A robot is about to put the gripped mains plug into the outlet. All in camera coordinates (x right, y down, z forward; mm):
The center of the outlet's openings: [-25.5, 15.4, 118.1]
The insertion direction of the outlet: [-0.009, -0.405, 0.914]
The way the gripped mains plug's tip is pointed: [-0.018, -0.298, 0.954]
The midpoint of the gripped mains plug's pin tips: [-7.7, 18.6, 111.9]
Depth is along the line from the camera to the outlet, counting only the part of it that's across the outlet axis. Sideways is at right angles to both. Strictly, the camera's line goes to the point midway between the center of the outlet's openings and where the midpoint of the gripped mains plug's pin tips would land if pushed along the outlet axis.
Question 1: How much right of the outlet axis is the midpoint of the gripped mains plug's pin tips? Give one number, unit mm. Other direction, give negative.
17.2

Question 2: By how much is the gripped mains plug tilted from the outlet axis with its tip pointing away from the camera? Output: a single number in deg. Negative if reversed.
6

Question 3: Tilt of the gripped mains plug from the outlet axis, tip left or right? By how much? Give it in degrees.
Right, 1°
